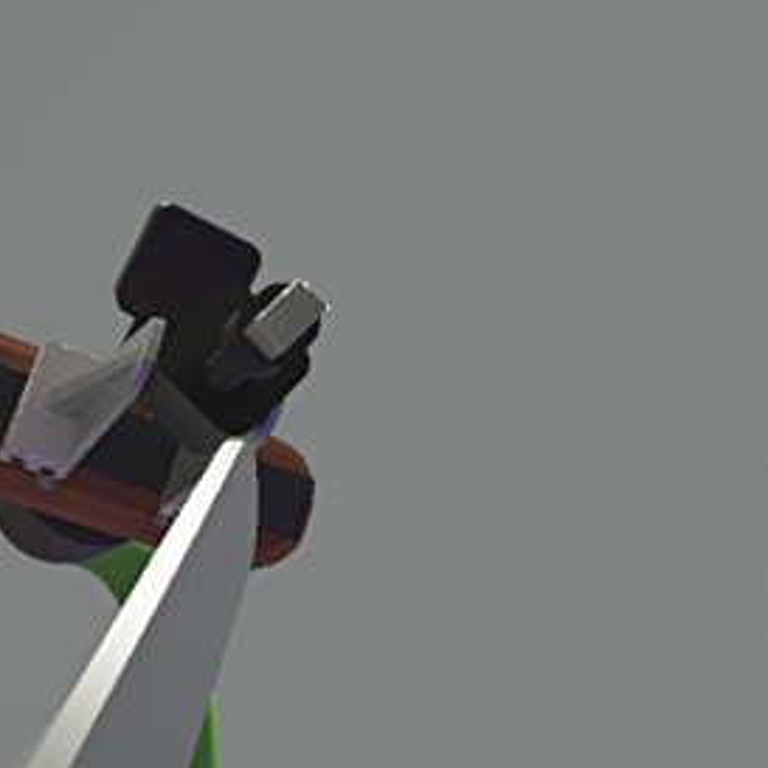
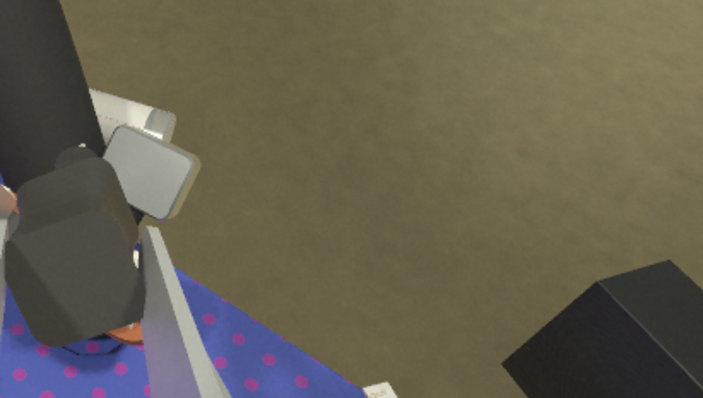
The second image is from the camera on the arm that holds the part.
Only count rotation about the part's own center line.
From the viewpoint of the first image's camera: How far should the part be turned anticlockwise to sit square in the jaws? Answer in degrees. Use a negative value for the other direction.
25.7

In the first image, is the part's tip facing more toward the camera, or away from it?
Toward

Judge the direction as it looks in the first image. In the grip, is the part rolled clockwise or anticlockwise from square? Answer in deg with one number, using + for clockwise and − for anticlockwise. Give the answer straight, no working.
25.7
